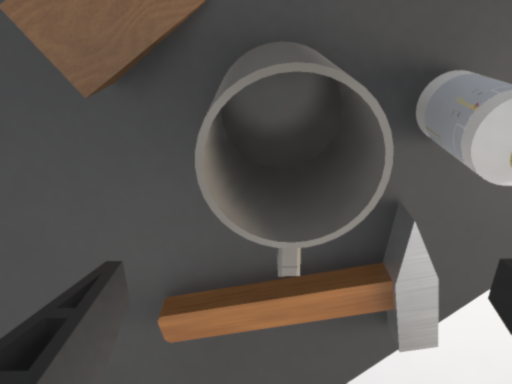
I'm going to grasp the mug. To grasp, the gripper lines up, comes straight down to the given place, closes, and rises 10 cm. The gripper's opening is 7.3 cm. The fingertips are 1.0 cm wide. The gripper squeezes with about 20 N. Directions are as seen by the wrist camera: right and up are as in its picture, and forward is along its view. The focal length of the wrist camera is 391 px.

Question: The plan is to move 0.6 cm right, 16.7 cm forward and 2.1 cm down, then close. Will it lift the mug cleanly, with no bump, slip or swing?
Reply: Yes.
